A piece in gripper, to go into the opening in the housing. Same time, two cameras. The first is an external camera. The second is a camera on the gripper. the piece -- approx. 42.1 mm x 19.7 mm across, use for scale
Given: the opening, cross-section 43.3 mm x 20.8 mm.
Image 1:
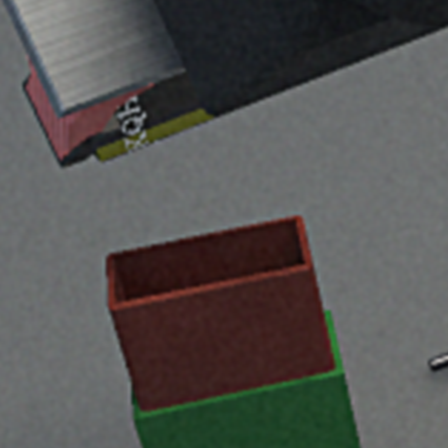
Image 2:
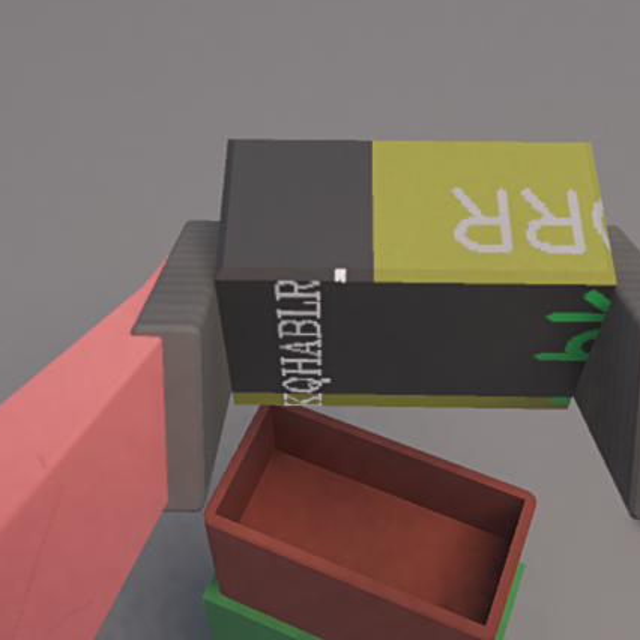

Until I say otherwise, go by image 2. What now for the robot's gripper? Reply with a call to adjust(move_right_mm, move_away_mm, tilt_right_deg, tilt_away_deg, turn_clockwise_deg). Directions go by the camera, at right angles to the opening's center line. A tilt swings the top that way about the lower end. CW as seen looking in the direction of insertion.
adjust(-2.1, -7.2, 0, 3, 22)

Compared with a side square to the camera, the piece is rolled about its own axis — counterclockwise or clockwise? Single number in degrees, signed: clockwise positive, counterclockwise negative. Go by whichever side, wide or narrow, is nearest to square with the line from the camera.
-6.4
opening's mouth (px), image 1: [207, 260]
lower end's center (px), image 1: [170, 113]
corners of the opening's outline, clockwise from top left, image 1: [112, 255], [295, 218], [305, 264], [115, 303]
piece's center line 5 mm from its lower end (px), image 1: [166, 93]
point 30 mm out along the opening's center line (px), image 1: [178, 147]
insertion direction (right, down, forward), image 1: [0.08, 0.80, 0.60]
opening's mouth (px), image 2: [370, 506]
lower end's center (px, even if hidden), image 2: [397, 343]
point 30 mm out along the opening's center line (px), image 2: [377, 408]
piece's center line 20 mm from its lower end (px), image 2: [406, 257]
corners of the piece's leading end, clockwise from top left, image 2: [251, 285], [542, 289], [557, 406], [242, 401]
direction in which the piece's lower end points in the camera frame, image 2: [0.01, 0.61, 0.79]
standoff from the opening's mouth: 0.0349 m
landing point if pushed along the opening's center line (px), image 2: [387, 465]
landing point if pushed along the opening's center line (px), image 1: [205, 243]
